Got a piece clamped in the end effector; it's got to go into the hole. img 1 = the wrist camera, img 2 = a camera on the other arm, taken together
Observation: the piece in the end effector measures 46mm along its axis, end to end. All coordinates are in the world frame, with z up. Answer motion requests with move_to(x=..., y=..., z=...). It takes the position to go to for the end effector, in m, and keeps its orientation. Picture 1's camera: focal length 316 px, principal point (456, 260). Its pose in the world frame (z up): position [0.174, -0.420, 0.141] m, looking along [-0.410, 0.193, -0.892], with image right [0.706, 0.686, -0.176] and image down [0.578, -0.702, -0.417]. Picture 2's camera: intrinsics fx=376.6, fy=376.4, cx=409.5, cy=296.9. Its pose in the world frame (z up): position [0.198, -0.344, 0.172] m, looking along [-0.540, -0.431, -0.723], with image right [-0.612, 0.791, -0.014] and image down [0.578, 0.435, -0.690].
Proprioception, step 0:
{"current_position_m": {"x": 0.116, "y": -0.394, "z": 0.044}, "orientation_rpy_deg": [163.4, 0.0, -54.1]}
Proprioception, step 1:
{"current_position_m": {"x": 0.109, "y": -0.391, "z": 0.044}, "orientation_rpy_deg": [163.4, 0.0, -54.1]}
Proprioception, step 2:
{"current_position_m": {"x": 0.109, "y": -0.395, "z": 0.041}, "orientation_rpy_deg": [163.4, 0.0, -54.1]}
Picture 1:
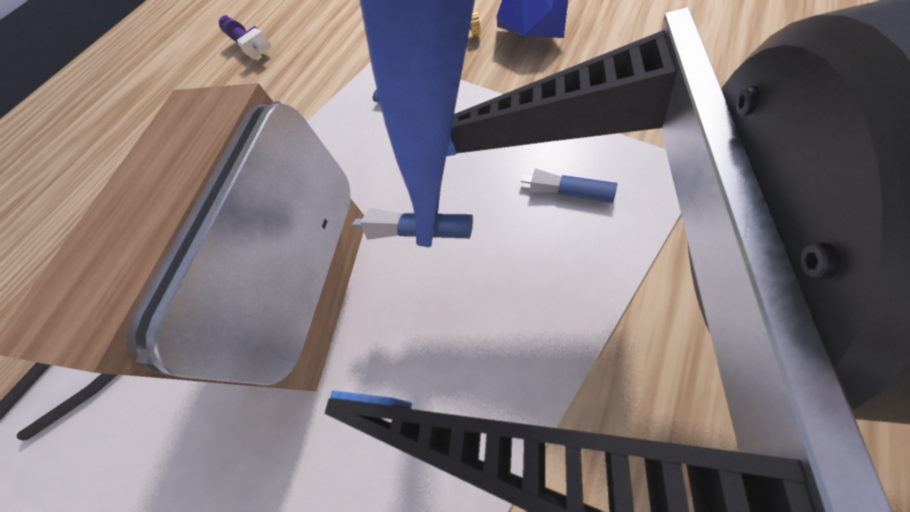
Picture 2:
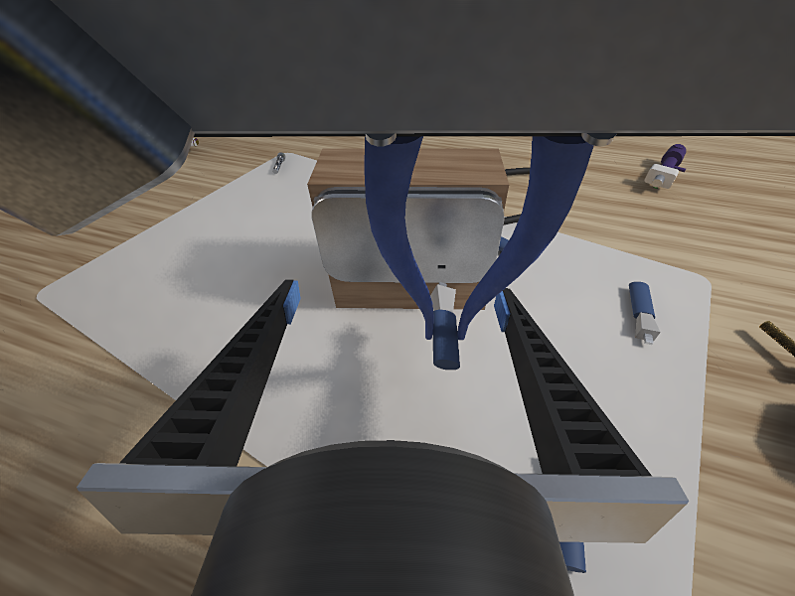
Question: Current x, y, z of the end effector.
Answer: {"x": 0.109, "y": -0.395, "z": 0.041}
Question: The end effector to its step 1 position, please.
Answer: move_to(x=0.109, y=-0.391, z=0.044)
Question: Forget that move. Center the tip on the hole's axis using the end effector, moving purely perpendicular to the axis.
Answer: move_to(x=0.109, y=-0.395, z=0.040)
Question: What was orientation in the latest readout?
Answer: [163.4, 0.0, -54.1]
